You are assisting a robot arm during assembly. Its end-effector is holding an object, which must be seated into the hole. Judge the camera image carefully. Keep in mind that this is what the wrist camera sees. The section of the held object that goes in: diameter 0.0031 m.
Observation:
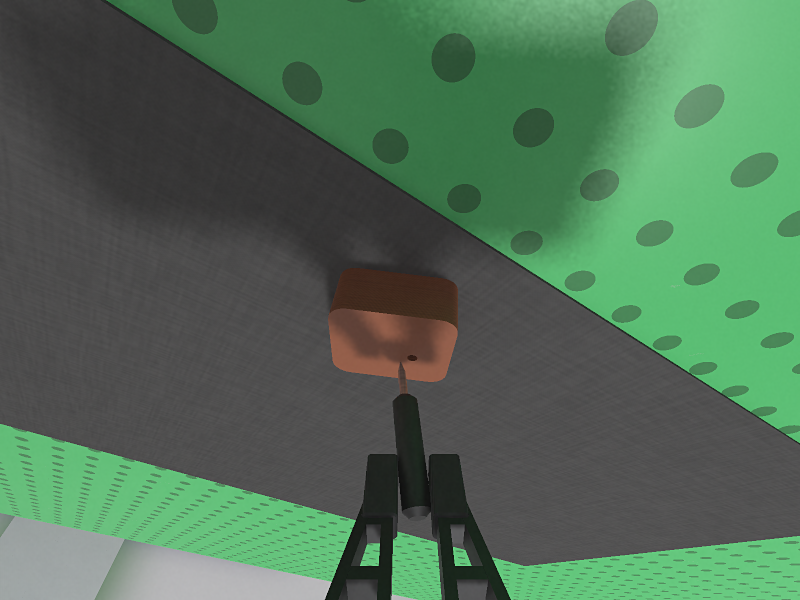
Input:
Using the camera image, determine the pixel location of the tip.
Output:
(400, 362)
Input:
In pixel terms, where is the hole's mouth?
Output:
(412, 358)
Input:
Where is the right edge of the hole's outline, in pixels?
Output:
(417, 358)
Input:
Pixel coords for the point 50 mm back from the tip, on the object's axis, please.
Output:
(415, 498)
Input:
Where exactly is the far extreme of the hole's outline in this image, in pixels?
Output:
(411, 361)
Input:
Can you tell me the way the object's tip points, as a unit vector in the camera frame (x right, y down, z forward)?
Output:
[-0.10, -0.73, 0.68]
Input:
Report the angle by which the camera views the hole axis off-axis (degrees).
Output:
55.9°
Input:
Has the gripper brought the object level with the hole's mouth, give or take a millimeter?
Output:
Yes
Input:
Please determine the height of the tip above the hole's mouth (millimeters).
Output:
0 mm
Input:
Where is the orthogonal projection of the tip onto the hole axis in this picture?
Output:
(412, 358)
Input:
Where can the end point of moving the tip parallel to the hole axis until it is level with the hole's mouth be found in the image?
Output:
(400, 361)
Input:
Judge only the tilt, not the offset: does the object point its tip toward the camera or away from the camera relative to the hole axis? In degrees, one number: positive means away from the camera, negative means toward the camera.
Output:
+1.5
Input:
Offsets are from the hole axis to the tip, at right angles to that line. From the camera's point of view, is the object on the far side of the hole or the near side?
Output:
The far side
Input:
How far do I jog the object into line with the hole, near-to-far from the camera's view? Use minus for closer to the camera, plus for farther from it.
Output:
-3 mm
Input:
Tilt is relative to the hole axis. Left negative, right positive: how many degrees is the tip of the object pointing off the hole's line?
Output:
-11.2°
